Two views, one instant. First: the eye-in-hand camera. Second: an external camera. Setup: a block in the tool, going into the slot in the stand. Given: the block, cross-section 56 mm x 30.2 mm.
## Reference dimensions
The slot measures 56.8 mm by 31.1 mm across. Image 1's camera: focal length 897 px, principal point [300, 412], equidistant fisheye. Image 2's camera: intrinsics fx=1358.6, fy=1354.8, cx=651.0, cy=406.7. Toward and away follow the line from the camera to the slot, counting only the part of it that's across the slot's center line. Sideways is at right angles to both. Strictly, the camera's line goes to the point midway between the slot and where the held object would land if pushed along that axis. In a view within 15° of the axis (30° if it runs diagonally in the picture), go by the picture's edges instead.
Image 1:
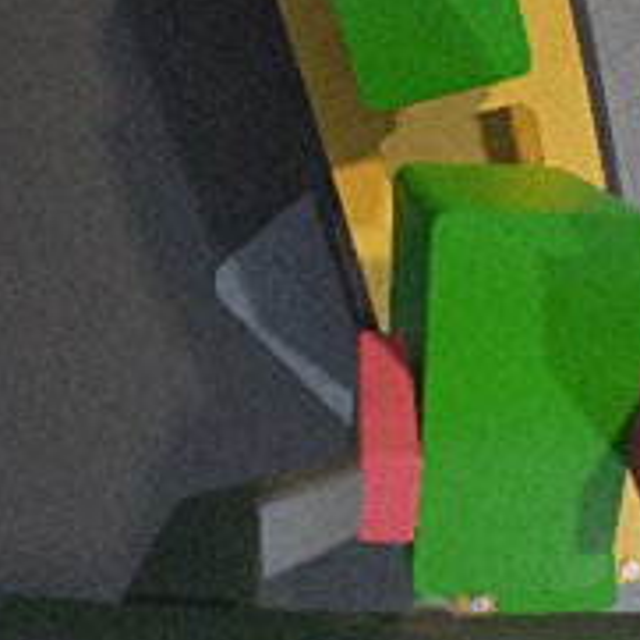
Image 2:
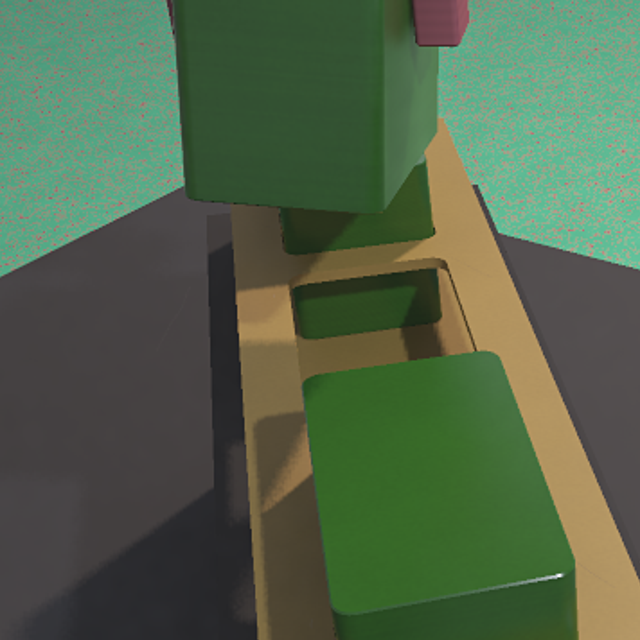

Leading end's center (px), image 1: [476, 328]
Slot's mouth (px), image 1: [485, 250]
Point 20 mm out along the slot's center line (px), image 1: [500, 293]
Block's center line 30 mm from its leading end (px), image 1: [521, 400]
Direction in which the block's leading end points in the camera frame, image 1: [-0.03, -0.42, 0.91]
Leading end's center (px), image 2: [324, 161]
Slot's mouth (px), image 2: [383, 335]
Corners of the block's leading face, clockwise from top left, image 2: [179, 200], [278, 117], [439, 130], [381, 216]
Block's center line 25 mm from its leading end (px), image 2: [321, 9]
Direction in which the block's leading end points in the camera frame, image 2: [-0.08, 0.91, 0.42]
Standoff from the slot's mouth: 34.0 mm
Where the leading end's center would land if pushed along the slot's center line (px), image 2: [349, 334]
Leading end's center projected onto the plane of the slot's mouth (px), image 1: [455, 249]

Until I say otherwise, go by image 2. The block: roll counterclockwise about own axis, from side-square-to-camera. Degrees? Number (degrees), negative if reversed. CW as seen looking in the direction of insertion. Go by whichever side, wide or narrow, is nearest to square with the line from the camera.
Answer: -13

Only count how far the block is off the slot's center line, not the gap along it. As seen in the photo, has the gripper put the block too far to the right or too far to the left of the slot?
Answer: It has put it too far to the left.

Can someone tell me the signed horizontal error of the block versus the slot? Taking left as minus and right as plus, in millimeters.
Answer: -6.0 mm

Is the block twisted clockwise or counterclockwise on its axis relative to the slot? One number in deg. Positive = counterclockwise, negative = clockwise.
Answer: -17

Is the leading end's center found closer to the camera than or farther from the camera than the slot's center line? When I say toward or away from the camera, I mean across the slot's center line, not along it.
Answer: Farther

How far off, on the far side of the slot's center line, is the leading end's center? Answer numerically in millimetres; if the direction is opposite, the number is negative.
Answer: +1.5

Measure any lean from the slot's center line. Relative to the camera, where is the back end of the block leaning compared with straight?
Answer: Away from the camera

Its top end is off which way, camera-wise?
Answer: Away from the camera.

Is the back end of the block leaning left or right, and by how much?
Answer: Right, 7°

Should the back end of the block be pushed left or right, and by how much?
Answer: Left, 7°

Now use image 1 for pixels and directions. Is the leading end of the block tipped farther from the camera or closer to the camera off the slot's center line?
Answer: Farther

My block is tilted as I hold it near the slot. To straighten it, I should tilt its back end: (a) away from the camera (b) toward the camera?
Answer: a

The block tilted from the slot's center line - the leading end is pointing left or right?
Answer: Left

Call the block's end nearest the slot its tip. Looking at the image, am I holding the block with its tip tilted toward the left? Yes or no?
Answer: Yes
